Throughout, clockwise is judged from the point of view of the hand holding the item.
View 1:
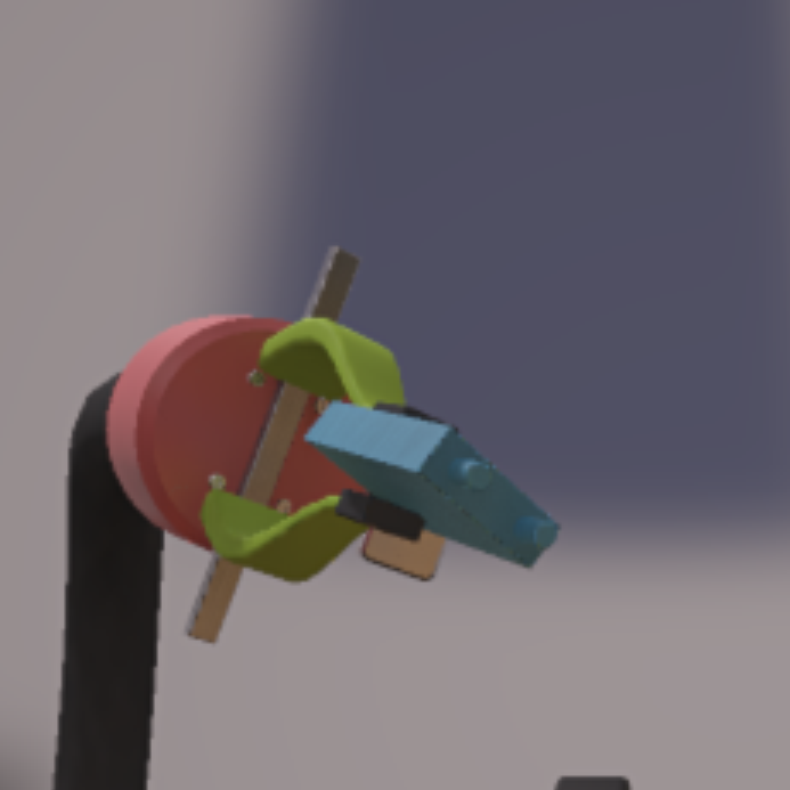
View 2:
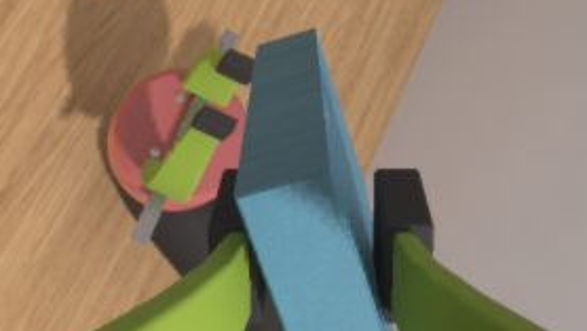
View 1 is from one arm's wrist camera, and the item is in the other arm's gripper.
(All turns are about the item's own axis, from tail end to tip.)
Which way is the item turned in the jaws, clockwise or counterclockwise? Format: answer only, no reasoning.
Counterclockwise
